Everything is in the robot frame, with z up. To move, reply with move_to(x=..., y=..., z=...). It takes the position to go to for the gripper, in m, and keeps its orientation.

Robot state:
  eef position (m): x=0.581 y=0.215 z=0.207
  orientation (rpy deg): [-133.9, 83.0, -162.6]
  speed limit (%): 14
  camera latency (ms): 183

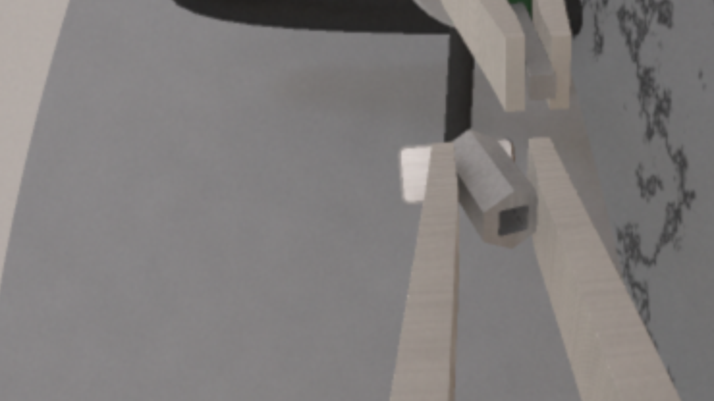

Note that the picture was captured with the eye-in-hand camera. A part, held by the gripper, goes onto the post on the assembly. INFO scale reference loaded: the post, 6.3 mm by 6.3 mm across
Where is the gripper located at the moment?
x=0.581 y=0.215 z=0.207
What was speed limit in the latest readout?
14%
